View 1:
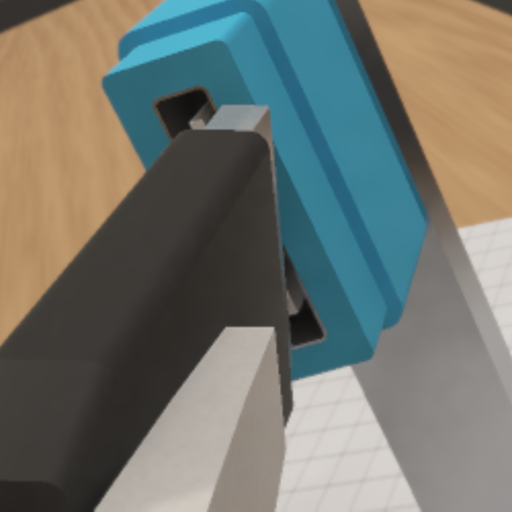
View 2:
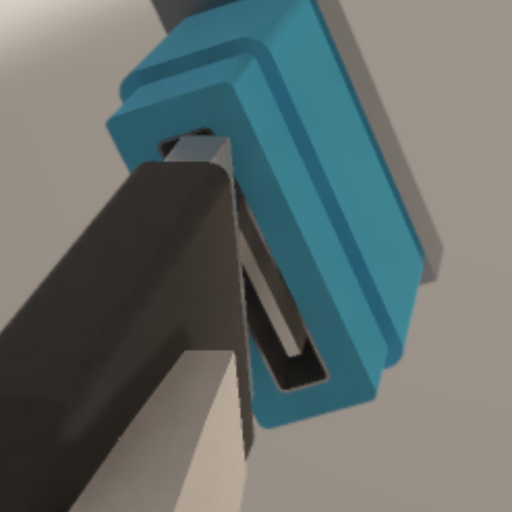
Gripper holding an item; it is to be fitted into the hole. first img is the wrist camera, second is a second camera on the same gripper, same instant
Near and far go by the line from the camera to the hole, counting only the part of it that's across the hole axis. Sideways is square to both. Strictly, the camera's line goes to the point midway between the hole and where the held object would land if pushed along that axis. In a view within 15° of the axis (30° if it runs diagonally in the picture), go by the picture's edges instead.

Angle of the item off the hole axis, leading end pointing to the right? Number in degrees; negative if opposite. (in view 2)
0

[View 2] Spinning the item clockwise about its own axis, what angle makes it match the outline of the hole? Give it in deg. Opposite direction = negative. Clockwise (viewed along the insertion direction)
-19

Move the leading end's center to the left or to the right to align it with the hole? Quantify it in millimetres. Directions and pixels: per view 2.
Right, 2.5 mm

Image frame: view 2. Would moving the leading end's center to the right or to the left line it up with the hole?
Right
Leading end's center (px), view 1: (259, 239)
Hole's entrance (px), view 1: (243, 224)
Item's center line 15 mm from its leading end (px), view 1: (213, 321)
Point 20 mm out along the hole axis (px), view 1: (176, 334)
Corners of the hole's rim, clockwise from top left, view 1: (154, 102), (202, 87), (325, 337), (280, 350)
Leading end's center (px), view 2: (220, 270)
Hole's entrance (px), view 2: (247, 265)
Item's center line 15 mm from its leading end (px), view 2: (173, 354)
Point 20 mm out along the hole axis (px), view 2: (188, 379)
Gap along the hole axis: 2.0 mm
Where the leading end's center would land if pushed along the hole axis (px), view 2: (225, 260)
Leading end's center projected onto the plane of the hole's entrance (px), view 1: (264, 229)

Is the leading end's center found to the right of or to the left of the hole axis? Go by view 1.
Right

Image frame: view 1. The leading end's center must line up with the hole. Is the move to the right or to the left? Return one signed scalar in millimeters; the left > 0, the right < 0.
2.5
